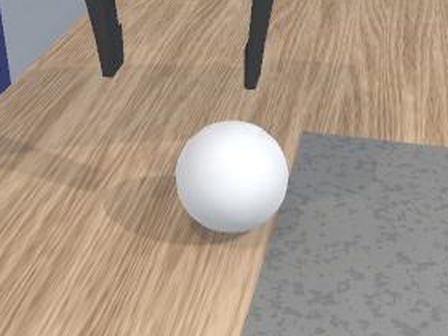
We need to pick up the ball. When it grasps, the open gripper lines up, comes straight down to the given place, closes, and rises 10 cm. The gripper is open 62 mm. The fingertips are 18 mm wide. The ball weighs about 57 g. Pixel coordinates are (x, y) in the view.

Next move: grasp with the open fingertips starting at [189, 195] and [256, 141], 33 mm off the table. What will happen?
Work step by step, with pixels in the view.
Way in: clear.
The fingers overlap it by 24 mm from their tips.
Width at the pads: 55 mm
Once gripped, the pads press on it about 10° from head-on.
Weight: about 57 g
Center of mass: [232, 176], 4 mm horizontally from the middle of where it's gripped
The pads can hold that.
Answer: It's held firmly, and lifts cleanly.
